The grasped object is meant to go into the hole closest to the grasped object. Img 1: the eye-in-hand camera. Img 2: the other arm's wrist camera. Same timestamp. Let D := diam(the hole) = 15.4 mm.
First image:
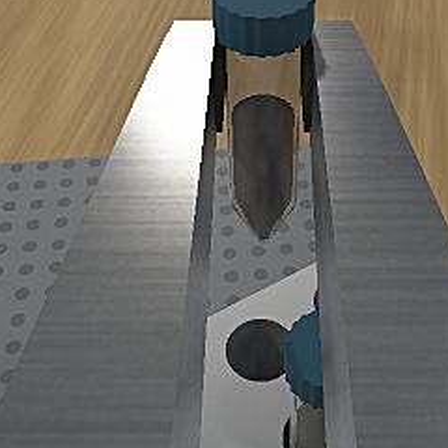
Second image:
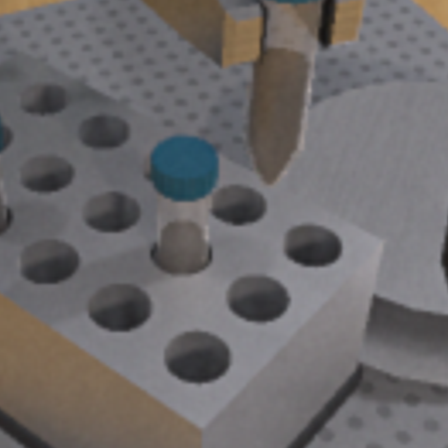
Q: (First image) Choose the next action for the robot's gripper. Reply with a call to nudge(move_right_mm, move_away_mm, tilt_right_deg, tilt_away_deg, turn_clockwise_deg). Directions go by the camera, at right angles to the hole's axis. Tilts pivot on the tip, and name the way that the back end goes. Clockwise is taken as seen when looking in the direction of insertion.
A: nudge(-0.6, -0.2, 0, 0, 0)
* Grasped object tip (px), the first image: [263, 237]
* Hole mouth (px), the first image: [260, 349]
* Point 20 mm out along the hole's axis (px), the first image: [260, 292]
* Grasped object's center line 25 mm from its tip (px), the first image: [263, 141]
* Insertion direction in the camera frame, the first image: [0.00, 0.80, 0.60]
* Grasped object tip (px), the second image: [268, 183]
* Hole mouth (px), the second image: [257, 298]
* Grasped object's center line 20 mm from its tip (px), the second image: [276, 109]
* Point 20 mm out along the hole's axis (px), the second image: [264, 238]
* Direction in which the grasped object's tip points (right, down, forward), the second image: [-0.02, 0.72, 0.69]
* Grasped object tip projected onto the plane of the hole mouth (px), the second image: [255, 299]
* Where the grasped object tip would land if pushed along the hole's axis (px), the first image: [263, 348]
